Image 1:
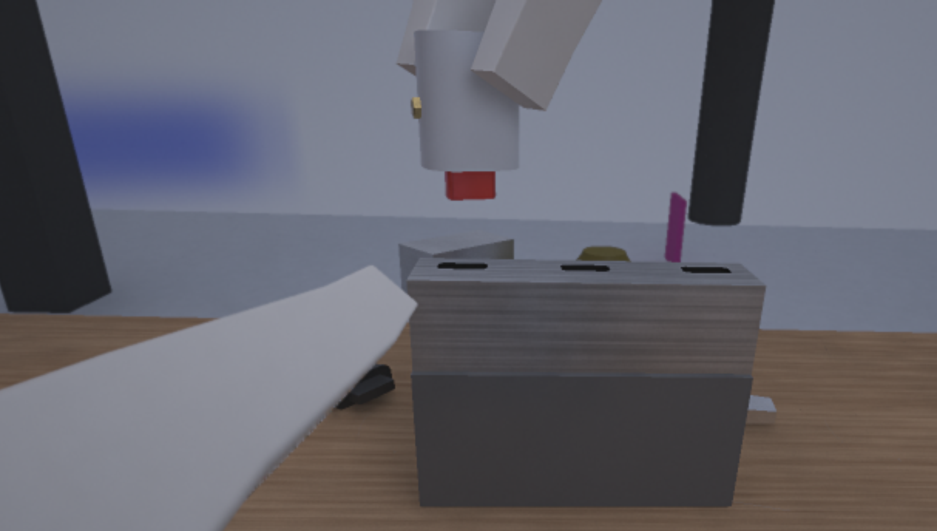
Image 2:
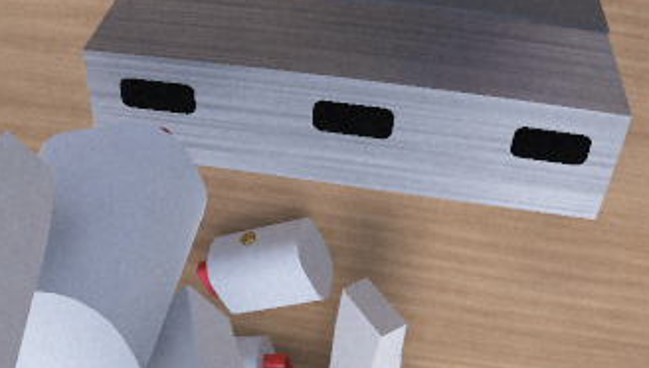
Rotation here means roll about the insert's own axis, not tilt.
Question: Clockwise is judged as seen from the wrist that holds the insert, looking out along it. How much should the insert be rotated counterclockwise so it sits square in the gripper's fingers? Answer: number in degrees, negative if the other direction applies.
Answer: 23

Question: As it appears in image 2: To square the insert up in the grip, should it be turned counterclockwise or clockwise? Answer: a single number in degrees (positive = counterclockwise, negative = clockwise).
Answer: 23

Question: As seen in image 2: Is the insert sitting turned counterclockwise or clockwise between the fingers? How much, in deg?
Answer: clockwise, 23°

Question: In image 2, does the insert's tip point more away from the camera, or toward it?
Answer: away
